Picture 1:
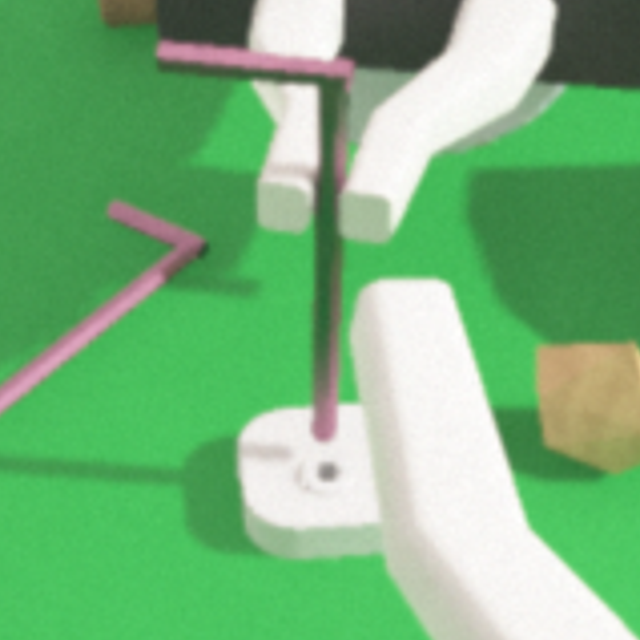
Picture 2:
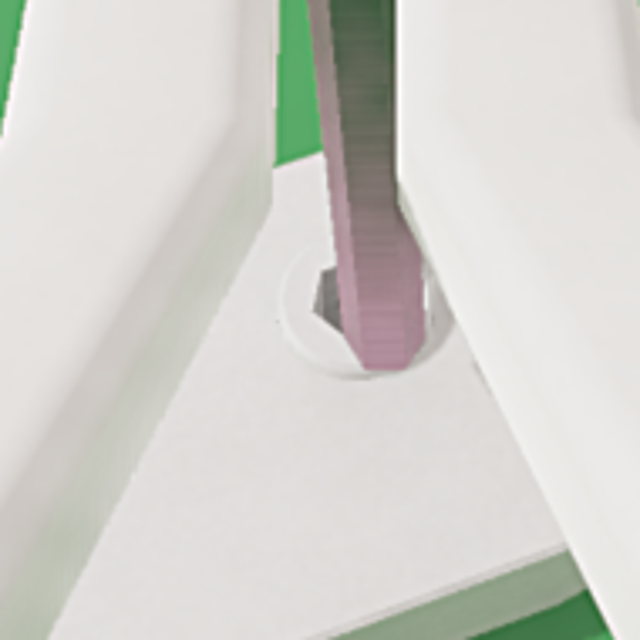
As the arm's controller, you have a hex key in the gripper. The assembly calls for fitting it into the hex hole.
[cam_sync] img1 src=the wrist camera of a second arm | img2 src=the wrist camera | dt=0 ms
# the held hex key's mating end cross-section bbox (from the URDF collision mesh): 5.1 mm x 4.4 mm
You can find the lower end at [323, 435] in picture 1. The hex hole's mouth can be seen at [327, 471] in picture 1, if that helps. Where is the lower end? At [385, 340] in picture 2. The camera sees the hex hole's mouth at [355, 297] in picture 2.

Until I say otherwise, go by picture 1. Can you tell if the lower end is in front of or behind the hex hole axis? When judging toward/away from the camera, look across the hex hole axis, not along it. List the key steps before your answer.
Picture 1: lower end at [323, 435], hex hole at [327, 471]
Picture 2: lower end at [385, 340], hex hole at [355, 297]
Let g be the gap along the axis, d the offset away from picture 1's camera, and s the offset to the right in picture 1
s ≈ -0.8 mm
In picture 1 it looks 6.8 mm out along the axis: 0.68 g + 0.73 d = 6.8
In picture 2 it looks -2.7 mm out along the axis: 0.45 g - 0.88 d - 0.14 s = -2.7
Solving: g = 4.2 mm, d = 5.4 mm
So: behind
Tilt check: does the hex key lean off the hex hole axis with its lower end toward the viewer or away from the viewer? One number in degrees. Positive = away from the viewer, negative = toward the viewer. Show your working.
If it were straight, the hex key would be seen about 45° from end-on
It's seen about 44° from end-on
Its tail end leans 45 - 44 = 1° toward the viewer, so its lower end points away from the viewer
So: +1
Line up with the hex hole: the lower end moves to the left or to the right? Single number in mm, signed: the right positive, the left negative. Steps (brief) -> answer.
Lower end at [323, 435], hex hole at [327, 471]
Gap along the axis ≈ 4.2 mm
Pushed straight in, it lands at [323, 451]
Its miss has a component of 4.3 px to the left
Scale that way ≈ 5.28 px/mm
Offset = 4.3 / 5.28 = 0.8 mm
So: +0.8
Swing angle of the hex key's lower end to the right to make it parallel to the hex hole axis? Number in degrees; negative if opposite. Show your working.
Lower end at [323, 435]
50 mm back along its center line: [329, 224]
If it were straight, that would be at [325, 221]
The difference has a component of 4.3 px to the right
At about 6.17 px/mm, that's 4.3 / 6.17 = 0.7 mm
Its tail end leans asin(0.7 / 50) = 1° that way, so its lower end points to the left
So: +1
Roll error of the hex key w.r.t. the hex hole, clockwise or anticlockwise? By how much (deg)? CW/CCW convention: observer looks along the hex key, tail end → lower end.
20° clockwise
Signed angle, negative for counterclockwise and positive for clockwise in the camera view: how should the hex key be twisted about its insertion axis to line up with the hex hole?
-20°
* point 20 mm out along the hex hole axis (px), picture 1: [328, 395]
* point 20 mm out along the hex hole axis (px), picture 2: [345, 138]
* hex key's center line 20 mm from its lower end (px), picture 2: [372, 176]
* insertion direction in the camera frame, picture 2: [0.00, 0.59, 0.80]
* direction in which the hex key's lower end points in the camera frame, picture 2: [0.02, 0.60, 0.80]
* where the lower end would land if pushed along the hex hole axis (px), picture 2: [386, 369]
